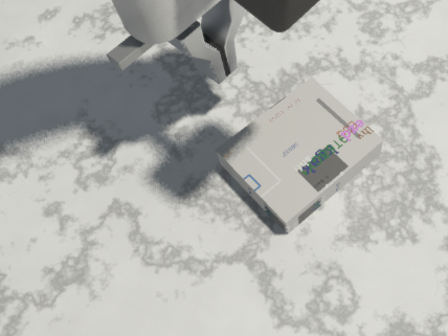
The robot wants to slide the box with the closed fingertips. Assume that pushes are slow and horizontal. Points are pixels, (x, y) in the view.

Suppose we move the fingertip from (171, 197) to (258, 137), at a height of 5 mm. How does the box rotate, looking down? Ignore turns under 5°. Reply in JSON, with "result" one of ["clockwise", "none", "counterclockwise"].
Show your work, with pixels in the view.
In the view, it goes mostly right.
The center of mass is at (300, 152).
The push's line passes above the center of mass.
Pushing right, above the center of mass, turns it clockwise.
Answer: {"result": "clockwise"}
